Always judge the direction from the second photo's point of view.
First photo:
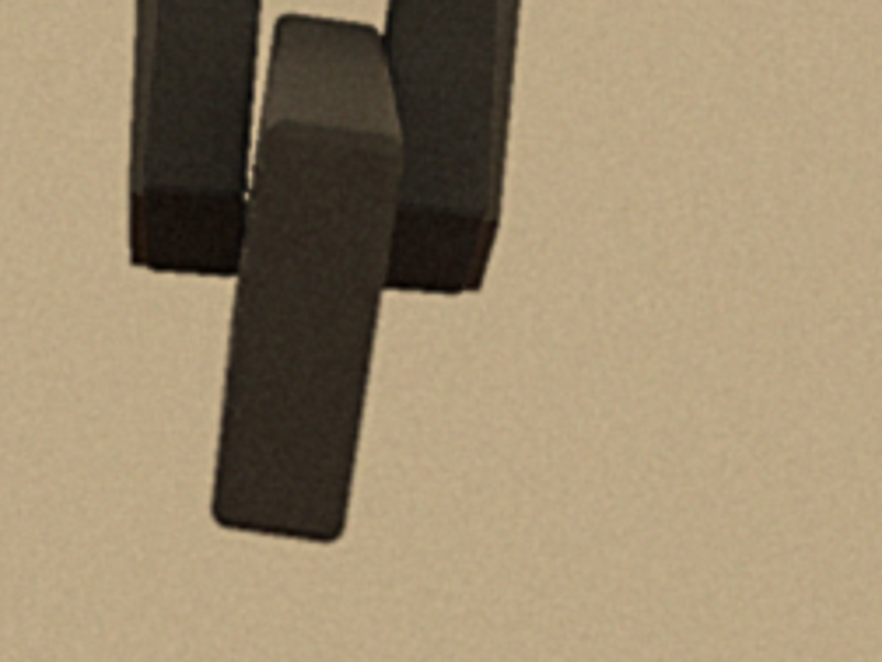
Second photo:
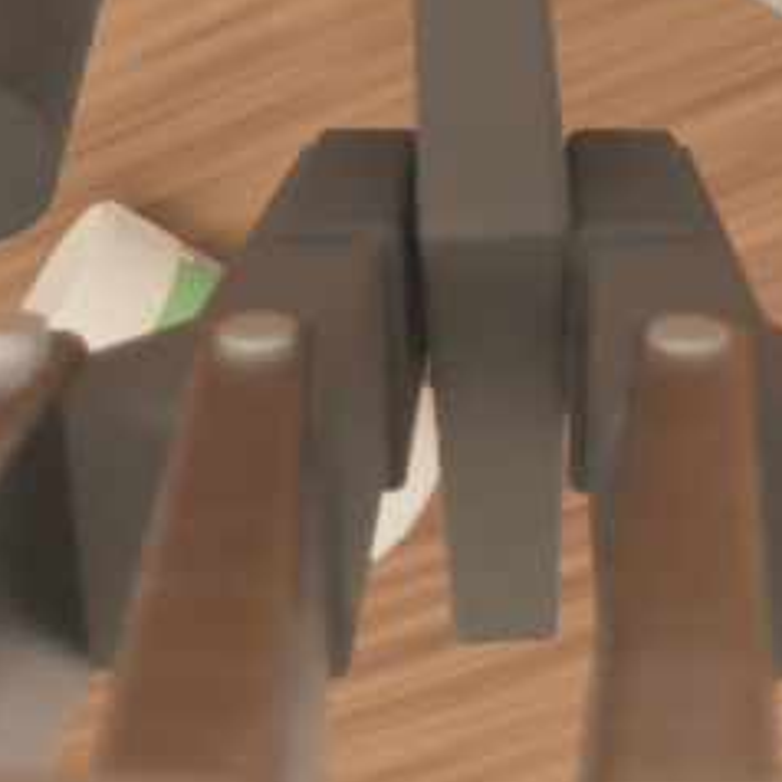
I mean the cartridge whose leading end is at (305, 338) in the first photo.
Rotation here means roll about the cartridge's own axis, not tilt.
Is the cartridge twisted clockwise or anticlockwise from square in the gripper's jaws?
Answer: Anticlockwise
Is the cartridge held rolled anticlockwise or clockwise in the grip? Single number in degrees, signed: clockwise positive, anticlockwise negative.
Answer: -4
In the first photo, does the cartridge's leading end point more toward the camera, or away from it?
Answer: Toward
